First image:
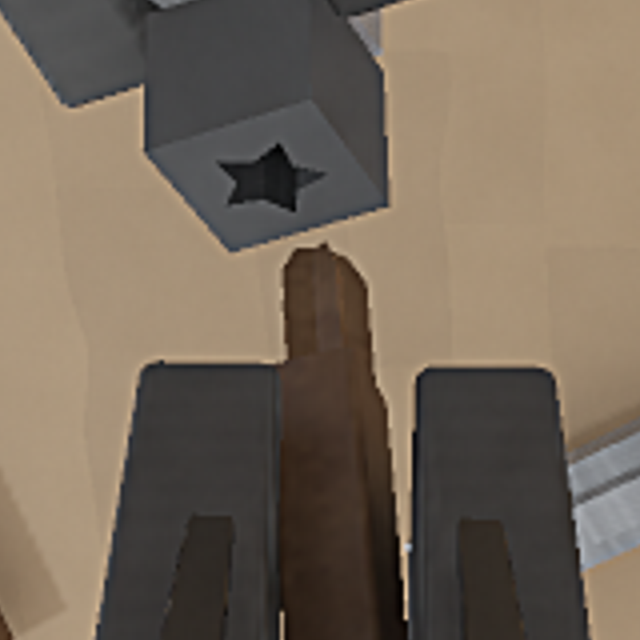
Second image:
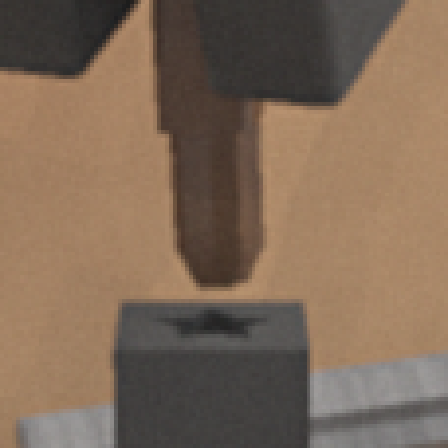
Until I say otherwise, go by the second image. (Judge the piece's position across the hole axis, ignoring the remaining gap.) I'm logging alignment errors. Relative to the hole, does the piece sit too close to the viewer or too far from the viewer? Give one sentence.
It sits too far from the viewer.
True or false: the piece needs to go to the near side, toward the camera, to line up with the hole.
True
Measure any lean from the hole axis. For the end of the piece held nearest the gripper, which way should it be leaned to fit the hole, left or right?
right
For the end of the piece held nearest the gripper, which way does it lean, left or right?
left
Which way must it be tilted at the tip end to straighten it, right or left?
left
